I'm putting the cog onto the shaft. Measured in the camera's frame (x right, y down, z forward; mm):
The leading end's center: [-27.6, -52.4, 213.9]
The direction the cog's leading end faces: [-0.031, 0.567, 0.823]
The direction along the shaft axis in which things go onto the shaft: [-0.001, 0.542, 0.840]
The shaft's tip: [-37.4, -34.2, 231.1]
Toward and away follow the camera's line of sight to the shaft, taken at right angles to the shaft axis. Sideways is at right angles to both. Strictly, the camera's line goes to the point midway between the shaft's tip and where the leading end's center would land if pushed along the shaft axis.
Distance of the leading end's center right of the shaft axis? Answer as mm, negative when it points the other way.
11
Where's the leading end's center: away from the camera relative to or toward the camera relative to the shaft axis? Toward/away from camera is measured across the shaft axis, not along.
Away
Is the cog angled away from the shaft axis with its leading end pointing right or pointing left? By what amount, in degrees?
Left, 2°
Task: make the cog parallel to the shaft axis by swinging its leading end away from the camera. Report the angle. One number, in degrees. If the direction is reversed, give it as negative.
1
